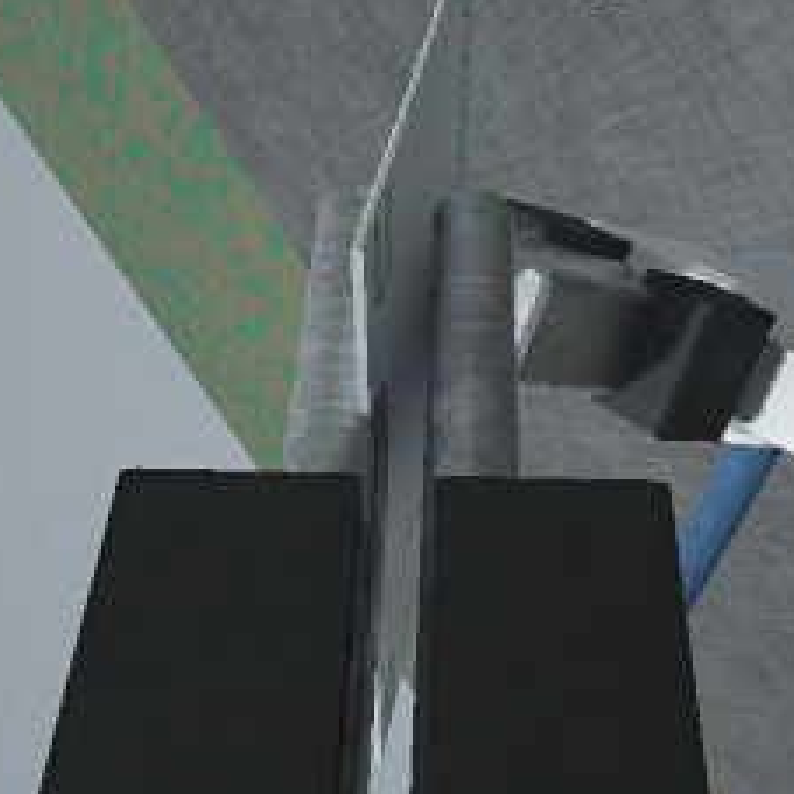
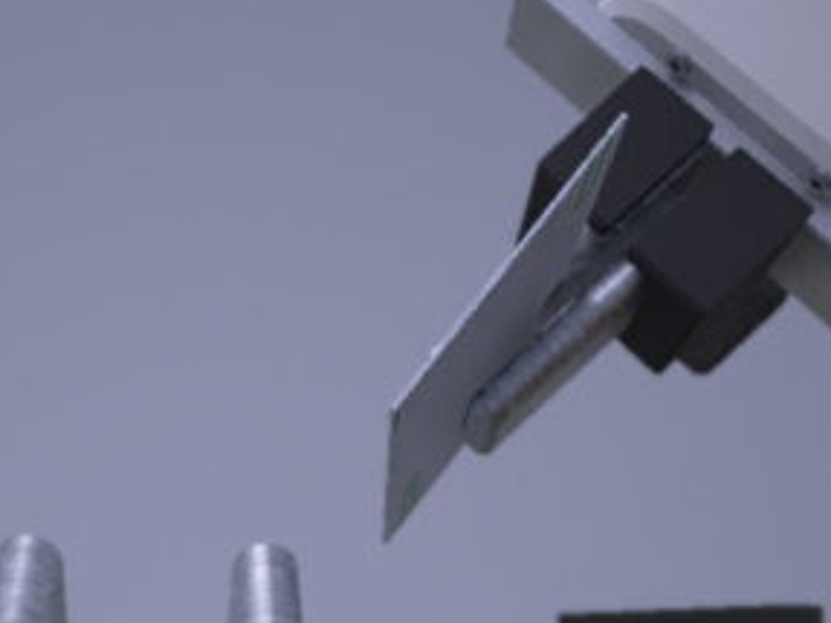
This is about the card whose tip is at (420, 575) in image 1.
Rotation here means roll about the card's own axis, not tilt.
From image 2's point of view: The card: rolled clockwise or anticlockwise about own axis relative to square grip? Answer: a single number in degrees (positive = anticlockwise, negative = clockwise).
9.2
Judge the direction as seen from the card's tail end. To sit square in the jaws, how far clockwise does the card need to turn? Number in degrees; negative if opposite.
-9.2
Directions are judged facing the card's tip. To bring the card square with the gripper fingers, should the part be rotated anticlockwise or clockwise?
Clockwise
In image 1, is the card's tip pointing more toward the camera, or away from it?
Away
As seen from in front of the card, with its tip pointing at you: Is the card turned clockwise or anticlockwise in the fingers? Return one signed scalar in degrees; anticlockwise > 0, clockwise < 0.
9.2
